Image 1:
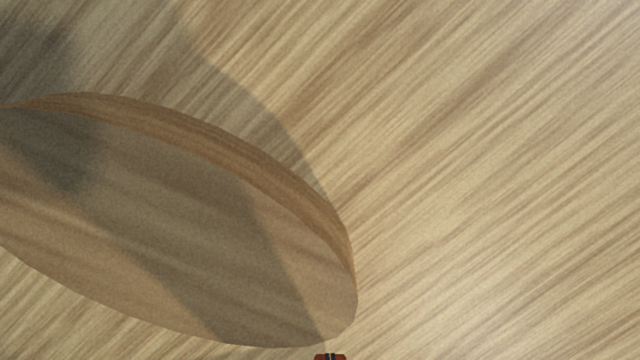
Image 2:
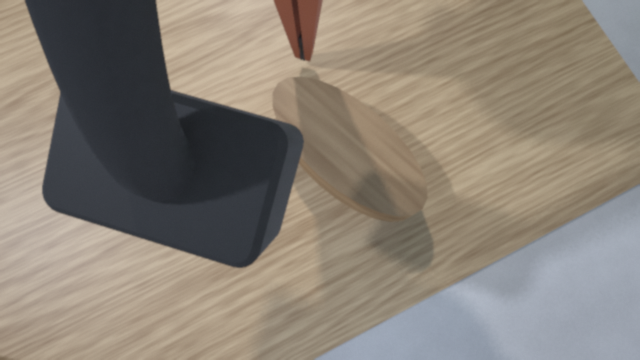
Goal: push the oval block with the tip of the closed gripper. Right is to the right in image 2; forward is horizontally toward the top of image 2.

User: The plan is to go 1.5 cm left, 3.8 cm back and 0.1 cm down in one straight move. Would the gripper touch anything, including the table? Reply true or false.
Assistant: true
